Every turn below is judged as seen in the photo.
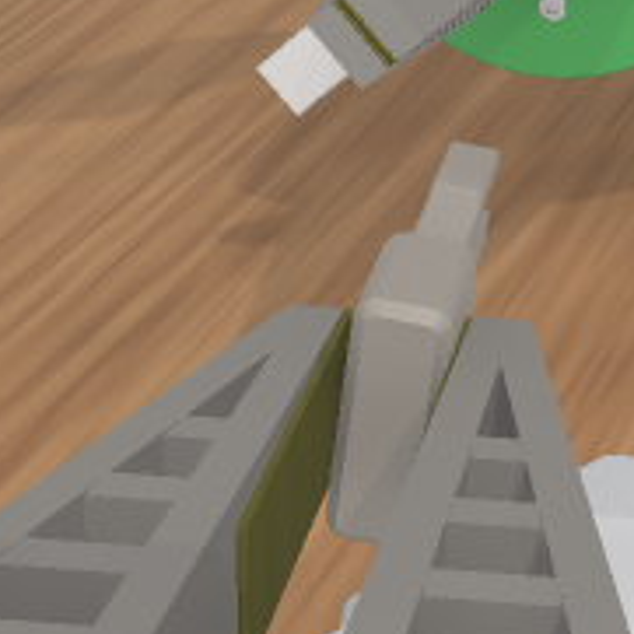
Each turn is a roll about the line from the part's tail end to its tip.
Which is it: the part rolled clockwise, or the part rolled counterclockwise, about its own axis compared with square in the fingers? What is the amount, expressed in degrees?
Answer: 8° clockwise

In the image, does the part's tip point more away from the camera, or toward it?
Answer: away
